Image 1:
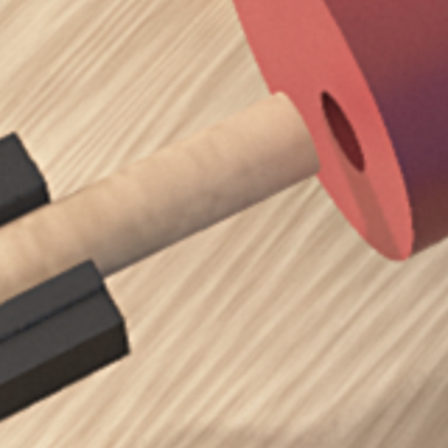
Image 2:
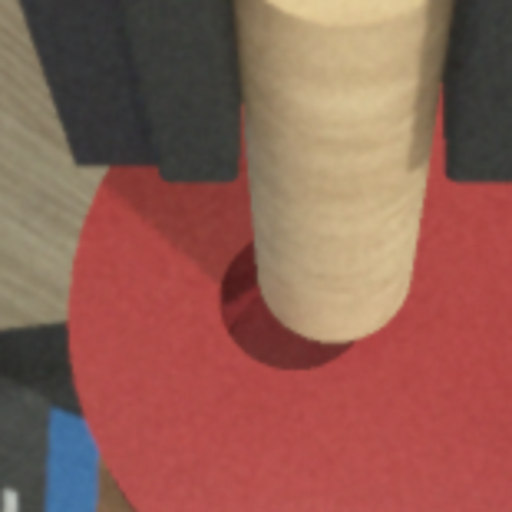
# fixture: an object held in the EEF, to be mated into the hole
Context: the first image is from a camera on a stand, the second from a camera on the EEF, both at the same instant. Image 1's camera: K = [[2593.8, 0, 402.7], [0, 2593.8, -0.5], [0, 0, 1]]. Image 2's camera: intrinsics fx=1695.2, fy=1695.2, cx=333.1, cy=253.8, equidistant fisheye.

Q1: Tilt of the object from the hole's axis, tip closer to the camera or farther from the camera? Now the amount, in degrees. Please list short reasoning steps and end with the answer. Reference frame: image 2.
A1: Tip at (334, 268)
50 mm back along its center line: (340, 78)
If it were straight, that would be at (337, 78)
The difference has a component of 0.3 px closer to the camera
At about 10.09 px/mm, that's 0.3 / 10.09 = 0.0 mm
Its back end leans asin(0.0 / 50) = 0° that way
Final answer: 0°
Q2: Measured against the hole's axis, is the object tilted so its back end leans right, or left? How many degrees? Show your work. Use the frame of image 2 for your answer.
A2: Tip at (334, 268)
50 mm back along its center line: (340, 78)
If it were straight, that would be at (337, 78)
The difference has a component of 3.2 px right
At about 11.26 px/mm, that's 3.2 / 11.26 = 0.3 mm
Its back end leans asin(0.3 / 50) = 0° that way
Final answer: 0°
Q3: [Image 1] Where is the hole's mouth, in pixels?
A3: (342, 131)
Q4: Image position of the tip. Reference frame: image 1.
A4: (298, 132)
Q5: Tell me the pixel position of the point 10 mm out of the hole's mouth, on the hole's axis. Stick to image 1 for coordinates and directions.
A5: (298, 153)
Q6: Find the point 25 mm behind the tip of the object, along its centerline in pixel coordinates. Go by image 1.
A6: (186, 187)
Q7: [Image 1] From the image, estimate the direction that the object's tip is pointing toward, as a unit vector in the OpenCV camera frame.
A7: [0.87, -0.42, 0.27]
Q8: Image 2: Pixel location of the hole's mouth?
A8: (294, 298)
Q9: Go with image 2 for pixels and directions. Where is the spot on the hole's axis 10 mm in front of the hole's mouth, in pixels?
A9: (293, 270)
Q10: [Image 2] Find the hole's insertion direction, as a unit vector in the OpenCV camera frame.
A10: [-0.01, 0.35, 0.94]
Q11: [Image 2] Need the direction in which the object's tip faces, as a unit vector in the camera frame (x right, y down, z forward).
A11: [-0.01, 0.35, 0.94]
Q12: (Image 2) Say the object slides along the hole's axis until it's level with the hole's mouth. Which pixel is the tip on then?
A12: (333, 289)
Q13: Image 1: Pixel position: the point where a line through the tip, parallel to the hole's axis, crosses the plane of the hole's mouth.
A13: (331, 116)
